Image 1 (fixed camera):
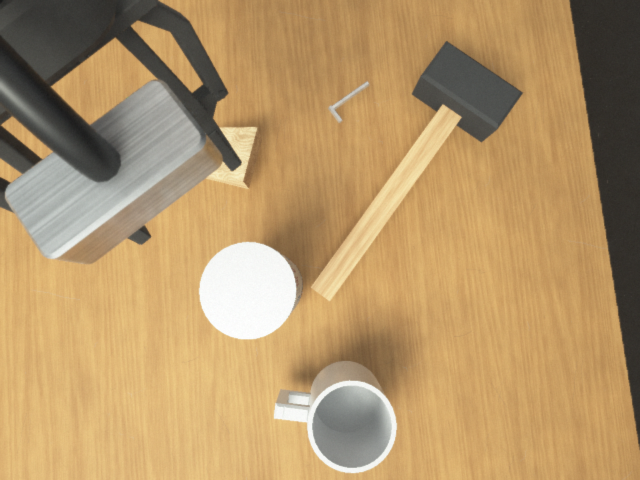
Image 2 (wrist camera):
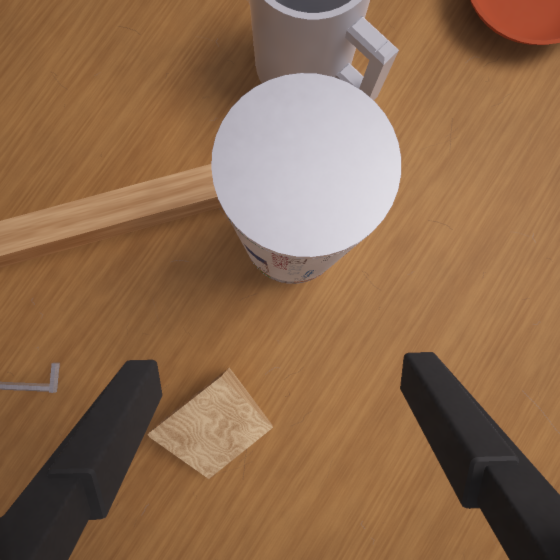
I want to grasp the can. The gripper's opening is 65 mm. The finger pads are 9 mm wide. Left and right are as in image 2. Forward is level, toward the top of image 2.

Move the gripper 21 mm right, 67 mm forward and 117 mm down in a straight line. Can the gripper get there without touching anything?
No.
